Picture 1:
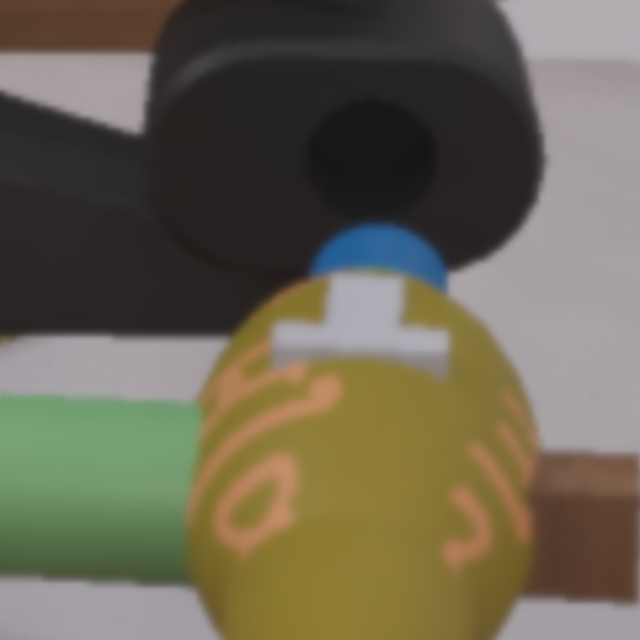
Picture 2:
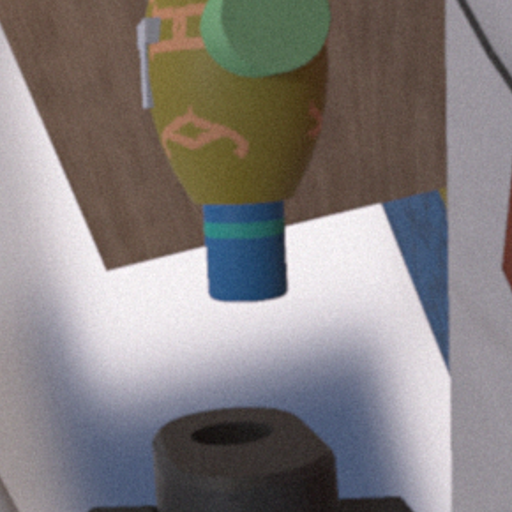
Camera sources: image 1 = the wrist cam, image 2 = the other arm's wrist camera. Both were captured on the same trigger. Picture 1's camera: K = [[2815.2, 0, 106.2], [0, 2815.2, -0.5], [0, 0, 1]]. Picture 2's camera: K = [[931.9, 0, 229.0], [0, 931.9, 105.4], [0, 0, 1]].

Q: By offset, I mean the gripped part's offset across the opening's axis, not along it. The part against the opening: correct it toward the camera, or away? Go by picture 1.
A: toward the camera
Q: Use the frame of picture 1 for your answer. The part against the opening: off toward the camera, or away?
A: away
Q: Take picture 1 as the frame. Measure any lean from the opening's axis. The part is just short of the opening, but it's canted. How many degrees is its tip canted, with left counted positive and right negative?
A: -4°
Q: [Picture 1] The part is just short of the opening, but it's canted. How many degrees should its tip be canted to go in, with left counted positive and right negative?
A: +4°
